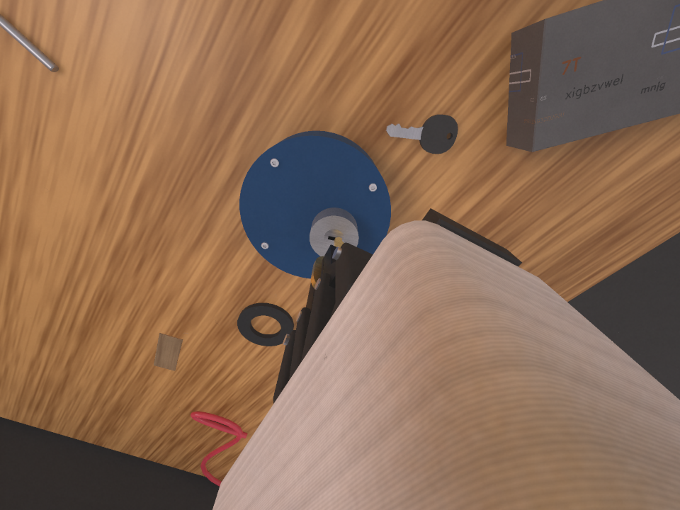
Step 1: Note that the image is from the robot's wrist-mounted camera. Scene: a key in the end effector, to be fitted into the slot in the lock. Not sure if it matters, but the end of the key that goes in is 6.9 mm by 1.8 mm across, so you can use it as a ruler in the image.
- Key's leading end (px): (340, 238)
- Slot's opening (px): (334, 238)
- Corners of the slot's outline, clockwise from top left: (328, 235), (340, 238), (339, 241), (327, 239)
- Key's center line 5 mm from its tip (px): (339, 243)
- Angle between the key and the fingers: 2°
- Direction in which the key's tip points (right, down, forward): [0.01, -0.53, 0.85]
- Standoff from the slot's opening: 1.8 mm
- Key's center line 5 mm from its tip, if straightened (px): (340, 242)
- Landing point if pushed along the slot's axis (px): (340, 237)
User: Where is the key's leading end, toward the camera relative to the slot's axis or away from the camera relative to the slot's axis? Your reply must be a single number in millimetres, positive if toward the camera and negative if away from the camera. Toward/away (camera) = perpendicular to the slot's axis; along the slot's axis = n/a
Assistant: 0.9
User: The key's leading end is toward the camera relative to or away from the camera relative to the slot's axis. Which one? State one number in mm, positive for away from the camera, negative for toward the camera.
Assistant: -0.9
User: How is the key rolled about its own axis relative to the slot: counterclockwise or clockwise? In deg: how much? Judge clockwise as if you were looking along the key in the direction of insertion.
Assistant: 13° clockwise
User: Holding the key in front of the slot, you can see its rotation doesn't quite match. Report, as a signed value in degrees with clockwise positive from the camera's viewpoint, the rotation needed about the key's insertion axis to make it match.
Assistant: -13 degrees
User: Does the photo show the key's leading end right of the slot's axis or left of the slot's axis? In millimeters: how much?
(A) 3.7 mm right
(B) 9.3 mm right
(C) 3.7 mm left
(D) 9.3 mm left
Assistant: A
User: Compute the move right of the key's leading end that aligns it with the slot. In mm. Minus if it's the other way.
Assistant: -3.7
